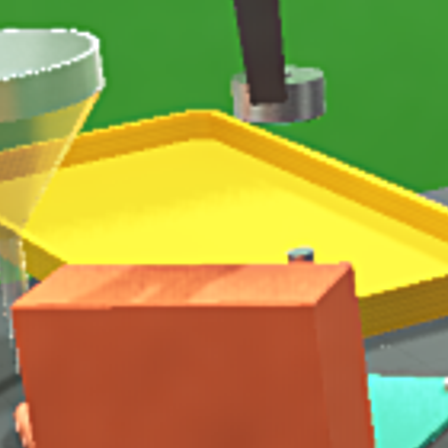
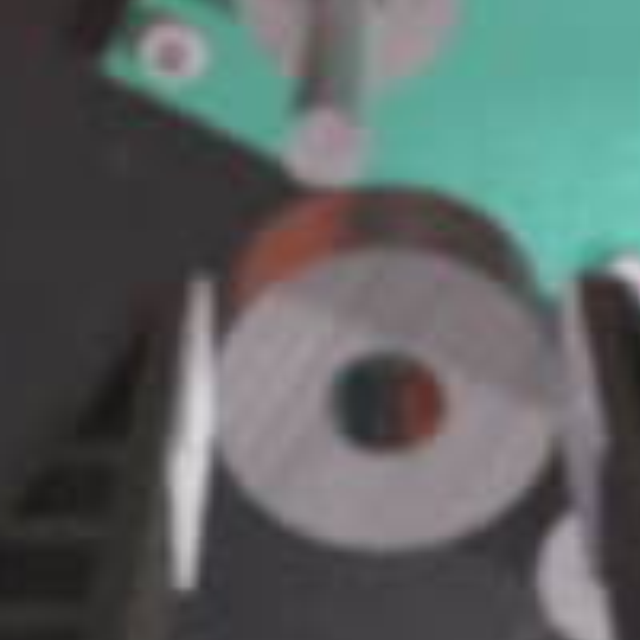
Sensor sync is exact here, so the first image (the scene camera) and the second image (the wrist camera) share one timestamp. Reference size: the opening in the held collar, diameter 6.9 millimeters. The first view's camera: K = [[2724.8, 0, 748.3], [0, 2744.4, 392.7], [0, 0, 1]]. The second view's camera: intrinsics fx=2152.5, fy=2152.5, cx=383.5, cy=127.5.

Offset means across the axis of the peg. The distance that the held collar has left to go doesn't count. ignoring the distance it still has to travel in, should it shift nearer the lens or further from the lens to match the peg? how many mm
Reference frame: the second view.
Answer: further from the lens, 0.9 mm
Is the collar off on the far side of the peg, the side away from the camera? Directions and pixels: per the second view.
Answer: No
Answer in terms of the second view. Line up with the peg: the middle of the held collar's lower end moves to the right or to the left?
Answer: Left
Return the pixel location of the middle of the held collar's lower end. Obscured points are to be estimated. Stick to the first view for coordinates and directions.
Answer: [280, 114]
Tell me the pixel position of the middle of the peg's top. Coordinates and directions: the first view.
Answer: [300, 251]
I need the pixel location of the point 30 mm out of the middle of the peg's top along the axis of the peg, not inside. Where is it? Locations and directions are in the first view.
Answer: [283, 117]
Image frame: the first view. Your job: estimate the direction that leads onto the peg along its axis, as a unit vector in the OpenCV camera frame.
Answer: [0.07, 0.94, 0.35]
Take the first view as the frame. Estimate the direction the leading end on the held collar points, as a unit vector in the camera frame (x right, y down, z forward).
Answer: [0.02, 0.95, 0.31]
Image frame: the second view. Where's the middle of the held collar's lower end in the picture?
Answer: [384, 328]
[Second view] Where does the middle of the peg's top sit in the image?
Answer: [324, 148]
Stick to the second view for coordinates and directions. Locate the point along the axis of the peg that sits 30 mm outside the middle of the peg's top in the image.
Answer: [299, 338]
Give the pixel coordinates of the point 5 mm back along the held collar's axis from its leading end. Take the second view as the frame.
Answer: [385, 371]
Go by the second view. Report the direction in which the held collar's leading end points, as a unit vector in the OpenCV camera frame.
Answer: [-0.01, -0.42, 0.91]
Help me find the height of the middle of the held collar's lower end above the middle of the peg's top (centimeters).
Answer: 2.95
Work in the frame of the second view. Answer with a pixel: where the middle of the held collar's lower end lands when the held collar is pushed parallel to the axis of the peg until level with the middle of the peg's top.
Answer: [393, 143]
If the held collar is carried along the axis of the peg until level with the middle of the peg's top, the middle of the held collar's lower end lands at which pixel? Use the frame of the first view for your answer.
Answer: [297, 245]
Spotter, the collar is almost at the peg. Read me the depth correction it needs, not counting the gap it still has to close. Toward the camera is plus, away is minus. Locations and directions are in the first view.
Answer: +5.0 mm
